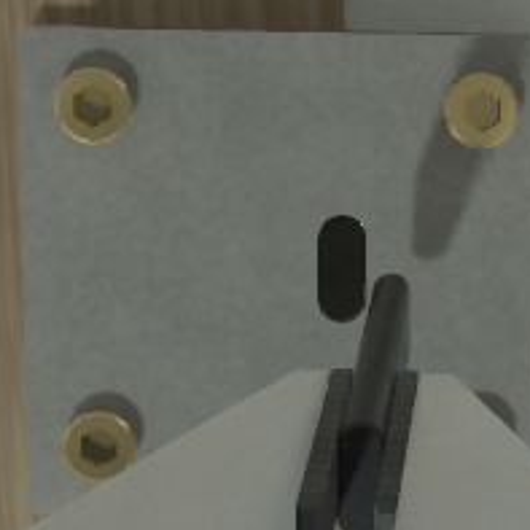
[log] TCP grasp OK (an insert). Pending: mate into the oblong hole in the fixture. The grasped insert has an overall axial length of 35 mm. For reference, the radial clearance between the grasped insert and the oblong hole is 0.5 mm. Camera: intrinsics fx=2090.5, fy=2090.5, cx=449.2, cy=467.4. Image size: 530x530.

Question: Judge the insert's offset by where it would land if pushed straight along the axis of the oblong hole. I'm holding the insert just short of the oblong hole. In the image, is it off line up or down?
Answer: down
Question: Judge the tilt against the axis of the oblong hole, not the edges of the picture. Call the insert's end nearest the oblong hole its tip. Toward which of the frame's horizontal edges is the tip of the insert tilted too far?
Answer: Toward the top edge
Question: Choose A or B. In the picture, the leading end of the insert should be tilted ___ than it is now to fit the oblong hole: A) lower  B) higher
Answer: A
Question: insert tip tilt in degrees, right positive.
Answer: 8
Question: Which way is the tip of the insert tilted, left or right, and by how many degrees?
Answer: Right, 8 degrees
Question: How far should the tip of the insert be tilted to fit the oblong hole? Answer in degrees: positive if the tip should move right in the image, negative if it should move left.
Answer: -8°
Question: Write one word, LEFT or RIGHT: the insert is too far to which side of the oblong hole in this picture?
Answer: RIGHT
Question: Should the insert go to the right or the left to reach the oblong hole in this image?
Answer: The left
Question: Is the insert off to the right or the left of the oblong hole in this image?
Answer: The right
